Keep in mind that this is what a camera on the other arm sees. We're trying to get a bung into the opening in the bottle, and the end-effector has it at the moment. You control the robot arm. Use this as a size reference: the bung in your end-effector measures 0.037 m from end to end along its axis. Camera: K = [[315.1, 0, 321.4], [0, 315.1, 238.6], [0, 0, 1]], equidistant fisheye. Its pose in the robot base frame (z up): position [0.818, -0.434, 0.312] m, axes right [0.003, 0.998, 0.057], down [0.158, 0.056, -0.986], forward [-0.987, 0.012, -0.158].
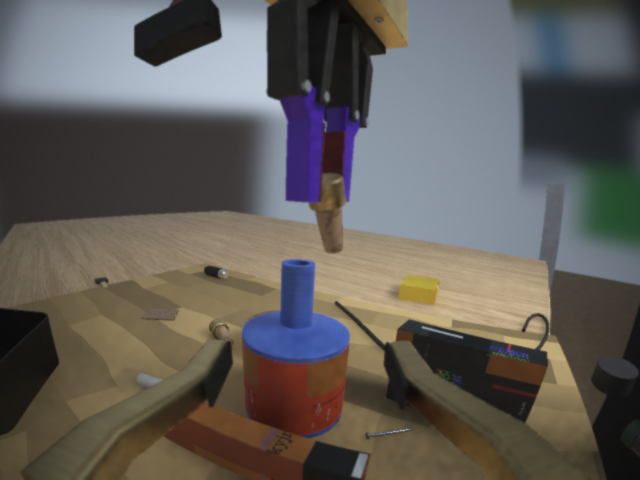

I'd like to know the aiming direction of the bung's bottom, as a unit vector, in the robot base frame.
[-0.31, 0.19, -0.93]
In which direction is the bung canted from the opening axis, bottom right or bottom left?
Right
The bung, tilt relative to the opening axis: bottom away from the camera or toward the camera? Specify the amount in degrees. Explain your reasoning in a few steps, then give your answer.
If it were straight, the bung would be seen about 79° from end-on
It's seen about 61° from end-on
Its top leans 79 - 61 = 18° toward the camera, so its bottom points away from the camera
So: Away, 18°
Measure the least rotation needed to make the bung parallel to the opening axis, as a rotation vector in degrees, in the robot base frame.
[-11, -18, 0]
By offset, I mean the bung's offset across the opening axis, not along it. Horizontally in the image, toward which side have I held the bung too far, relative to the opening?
The right.
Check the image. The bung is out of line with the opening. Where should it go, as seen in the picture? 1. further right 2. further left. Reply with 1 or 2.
2
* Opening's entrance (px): (298, 262)
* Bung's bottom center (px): (333, 248)
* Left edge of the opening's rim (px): (287, 262)
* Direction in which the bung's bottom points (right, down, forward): [0.14, 0.88, 0.46]
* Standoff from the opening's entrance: 13.1 mm
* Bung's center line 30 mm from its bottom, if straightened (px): (337, 189)
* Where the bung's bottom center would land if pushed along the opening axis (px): (332, 273)
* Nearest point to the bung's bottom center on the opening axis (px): (299, 240)
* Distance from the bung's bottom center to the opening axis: 27.2 mm
